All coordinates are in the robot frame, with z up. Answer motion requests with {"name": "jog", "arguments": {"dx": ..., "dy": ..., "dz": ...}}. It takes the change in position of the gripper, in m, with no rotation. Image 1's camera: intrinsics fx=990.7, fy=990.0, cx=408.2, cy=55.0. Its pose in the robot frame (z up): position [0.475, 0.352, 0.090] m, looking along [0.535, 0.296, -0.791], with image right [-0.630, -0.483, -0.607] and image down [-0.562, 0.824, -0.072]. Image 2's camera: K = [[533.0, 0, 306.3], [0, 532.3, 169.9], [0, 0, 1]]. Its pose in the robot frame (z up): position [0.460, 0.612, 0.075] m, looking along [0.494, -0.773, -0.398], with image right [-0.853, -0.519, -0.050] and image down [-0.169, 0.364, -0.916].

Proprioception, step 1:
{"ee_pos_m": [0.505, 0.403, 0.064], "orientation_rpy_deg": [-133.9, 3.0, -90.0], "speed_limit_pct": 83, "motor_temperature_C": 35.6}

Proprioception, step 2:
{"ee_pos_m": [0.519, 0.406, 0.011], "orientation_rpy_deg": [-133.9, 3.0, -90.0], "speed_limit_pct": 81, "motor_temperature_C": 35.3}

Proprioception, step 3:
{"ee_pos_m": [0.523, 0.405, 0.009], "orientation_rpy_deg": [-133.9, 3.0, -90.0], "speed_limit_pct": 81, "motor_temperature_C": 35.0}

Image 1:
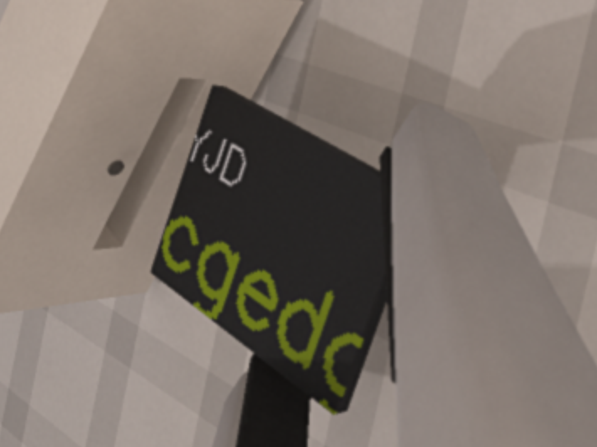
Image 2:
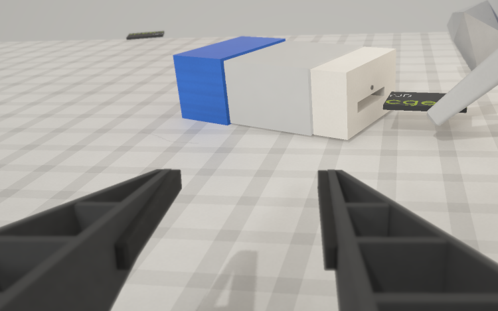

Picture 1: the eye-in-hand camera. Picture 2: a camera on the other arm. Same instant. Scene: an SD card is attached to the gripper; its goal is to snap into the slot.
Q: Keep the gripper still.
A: {"name": "jog", "arguments": {"dx": 0.000, "dy": 0.000, "dz": 0.000}}

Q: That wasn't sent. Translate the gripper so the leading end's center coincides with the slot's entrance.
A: {"name": "jog", "arguments": {"dx": 0.006, "dy": 0.003, "dz": 0.001}}
